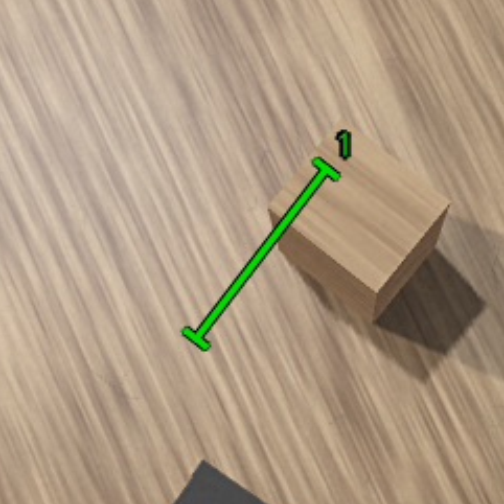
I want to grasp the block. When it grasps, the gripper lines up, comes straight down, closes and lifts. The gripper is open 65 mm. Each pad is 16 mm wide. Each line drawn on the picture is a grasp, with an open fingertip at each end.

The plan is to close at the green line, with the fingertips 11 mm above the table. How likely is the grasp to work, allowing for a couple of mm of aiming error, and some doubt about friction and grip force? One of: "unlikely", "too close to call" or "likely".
unlikely
